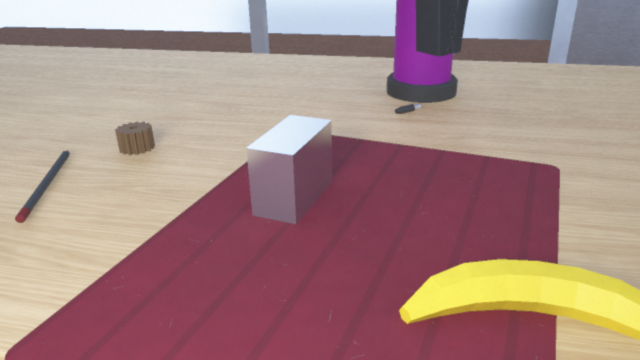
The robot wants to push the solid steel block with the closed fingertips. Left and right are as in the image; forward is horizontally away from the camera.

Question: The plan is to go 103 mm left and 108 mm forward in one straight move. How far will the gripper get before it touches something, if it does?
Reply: All the way
